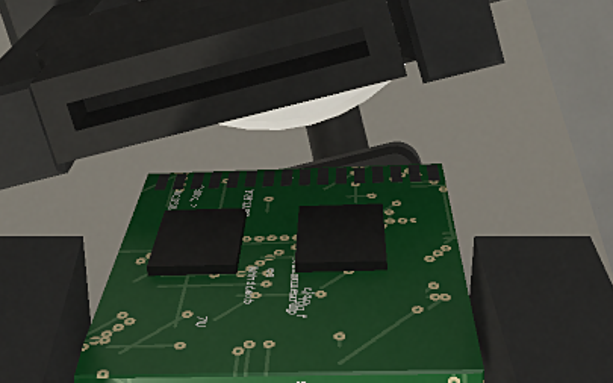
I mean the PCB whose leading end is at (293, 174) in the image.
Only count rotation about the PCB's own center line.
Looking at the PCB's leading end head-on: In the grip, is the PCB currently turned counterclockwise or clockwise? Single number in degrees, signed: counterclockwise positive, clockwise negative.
-4
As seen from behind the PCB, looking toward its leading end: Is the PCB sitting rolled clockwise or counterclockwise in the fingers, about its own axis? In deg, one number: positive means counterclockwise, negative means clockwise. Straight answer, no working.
4
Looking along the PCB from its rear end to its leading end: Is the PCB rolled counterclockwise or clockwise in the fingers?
counterclockwise
